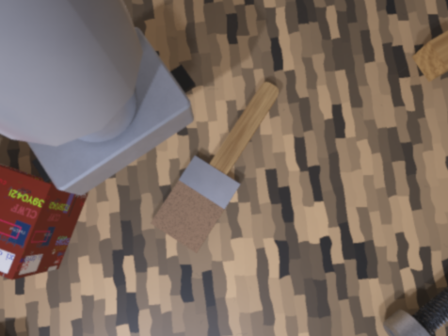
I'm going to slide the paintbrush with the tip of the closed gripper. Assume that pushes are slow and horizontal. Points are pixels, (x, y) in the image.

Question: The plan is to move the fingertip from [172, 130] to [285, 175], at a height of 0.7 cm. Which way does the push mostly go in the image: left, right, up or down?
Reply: right

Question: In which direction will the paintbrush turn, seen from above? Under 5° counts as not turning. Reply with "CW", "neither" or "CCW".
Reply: CW
